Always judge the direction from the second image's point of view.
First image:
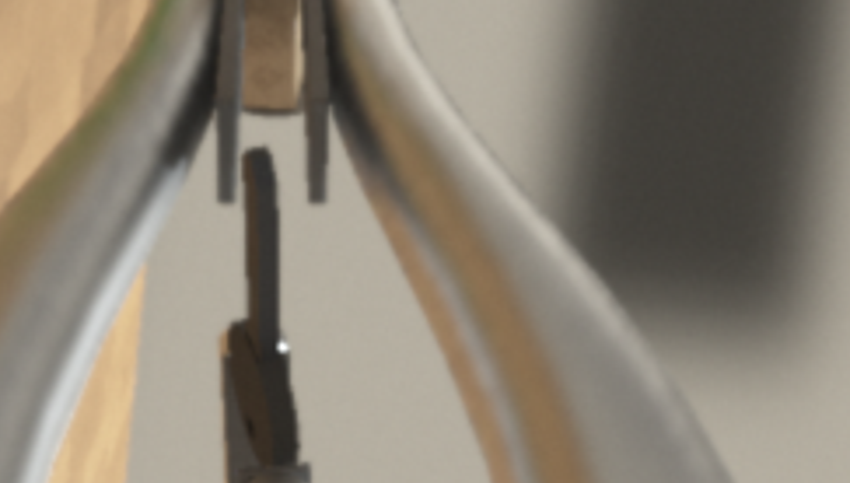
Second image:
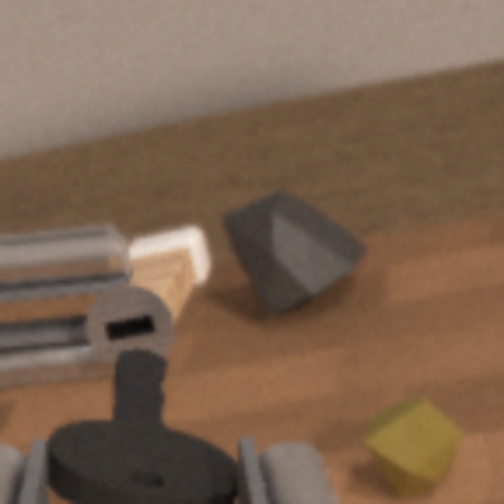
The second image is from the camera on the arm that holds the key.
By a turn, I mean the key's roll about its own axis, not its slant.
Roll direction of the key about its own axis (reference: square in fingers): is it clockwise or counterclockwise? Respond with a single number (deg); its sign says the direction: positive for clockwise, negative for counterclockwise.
+11

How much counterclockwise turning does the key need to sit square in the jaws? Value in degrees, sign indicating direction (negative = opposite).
+11
